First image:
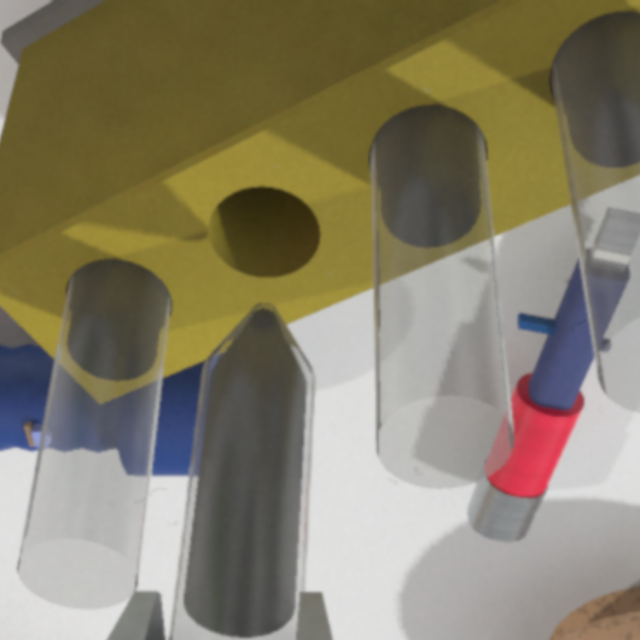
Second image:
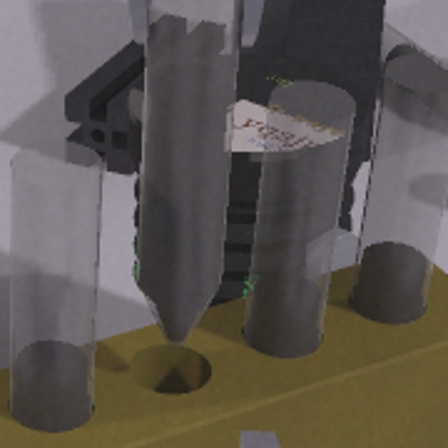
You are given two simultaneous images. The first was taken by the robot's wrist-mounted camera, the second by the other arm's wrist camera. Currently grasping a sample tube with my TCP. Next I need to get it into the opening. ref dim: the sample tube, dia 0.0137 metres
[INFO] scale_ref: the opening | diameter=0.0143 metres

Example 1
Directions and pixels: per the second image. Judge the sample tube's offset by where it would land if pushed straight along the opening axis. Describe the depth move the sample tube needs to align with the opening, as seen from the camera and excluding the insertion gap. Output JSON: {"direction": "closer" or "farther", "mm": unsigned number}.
{"direction": "farther", "mm": 4.8}
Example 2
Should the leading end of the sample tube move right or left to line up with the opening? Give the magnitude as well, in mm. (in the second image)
Left, 0.5 mm
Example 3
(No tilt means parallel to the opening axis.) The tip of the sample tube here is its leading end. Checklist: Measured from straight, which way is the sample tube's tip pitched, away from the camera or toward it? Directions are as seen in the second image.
The tip is pitched 3° toward the camera.
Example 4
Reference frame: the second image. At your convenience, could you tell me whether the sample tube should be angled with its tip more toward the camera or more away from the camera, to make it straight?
Away
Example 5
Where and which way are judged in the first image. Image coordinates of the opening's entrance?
(264, 233)
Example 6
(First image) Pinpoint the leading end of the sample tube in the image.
(264, 313)
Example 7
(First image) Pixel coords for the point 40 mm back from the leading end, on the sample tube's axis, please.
(243, 556)
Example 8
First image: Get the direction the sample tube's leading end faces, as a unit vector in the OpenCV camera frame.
[0.02, -0.80, 0.60]
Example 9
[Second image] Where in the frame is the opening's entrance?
(170, 368)
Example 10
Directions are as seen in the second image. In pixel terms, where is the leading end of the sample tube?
(175, 341)
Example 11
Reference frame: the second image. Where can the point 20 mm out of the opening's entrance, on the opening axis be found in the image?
(178, 271)
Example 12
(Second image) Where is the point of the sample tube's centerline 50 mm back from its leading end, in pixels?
(191, 58)
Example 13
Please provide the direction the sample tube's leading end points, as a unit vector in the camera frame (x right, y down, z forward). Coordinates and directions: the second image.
[-0.03, 0.79, 0.61]
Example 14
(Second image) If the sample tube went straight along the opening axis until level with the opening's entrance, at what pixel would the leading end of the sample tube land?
(172, 386)
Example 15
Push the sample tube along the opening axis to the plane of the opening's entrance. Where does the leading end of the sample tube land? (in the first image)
(267, 264)
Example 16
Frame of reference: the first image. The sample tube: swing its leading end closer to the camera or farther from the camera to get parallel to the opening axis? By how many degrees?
Closer, 3°
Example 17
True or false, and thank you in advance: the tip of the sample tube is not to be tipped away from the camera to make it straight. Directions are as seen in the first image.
True
